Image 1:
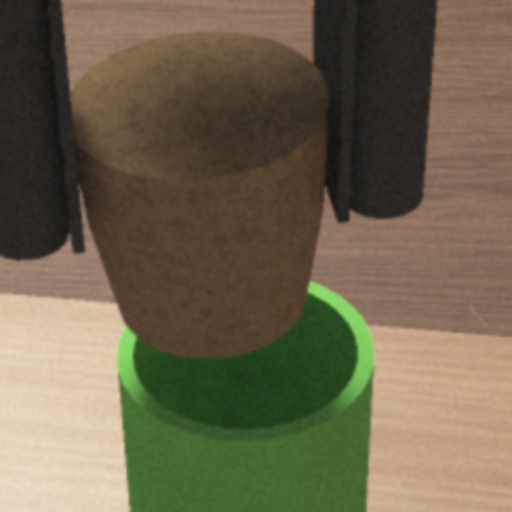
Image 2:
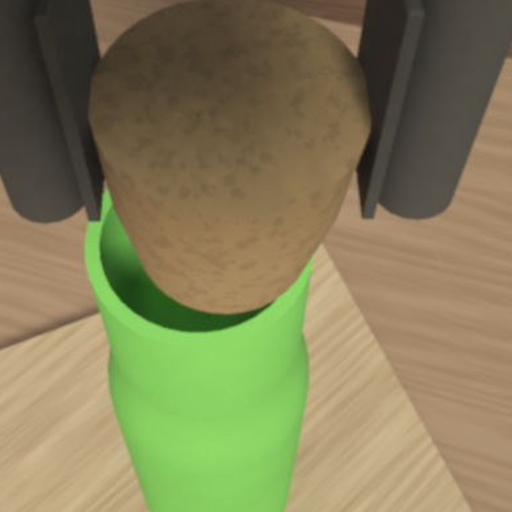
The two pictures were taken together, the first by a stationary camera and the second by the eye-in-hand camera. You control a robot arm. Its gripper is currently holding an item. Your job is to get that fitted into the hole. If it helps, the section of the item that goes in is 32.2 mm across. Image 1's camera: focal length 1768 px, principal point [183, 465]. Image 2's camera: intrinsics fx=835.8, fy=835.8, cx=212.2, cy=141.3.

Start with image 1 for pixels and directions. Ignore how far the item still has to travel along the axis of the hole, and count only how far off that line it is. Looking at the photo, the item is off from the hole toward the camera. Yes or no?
No
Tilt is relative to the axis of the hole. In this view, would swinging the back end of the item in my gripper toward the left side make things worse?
Yes
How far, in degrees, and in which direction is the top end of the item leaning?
2° to the left
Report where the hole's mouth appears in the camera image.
[245, 351]
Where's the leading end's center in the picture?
[212, 296]
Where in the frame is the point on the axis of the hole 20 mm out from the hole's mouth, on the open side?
[243, 240]
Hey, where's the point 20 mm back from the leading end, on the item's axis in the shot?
[203, 180]
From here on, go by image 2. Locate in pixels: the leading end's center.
[223, 231]
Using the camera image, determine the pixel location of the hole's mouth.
[199, 239]
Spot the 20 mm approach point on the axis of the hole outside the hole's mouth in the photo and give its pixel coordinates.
[194, 167]
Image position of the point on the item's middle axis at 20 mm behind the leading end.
[227, 155]
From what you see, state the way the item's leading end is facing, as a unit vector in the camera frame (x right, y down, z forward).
[-0.01, 0.59, 0.80]
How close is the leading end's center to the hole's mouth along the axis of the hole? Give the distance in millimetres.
8 mm
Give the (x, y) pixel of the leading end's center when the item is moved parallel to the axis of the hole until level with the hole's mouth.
[224, 257]
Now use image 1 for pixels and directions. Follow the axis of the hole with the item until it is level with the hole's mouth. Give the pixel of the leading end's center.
[213, 339]
